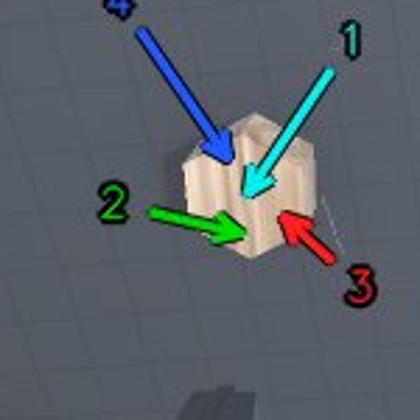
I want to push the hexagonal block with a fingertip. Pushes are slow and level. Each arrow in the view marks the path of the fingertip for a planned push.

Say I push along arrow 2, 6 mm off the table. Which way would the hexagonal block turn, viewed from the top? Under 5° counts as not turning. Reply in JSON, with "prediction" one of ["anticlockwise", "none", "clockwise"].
{"prediction": "anticlockwise"}
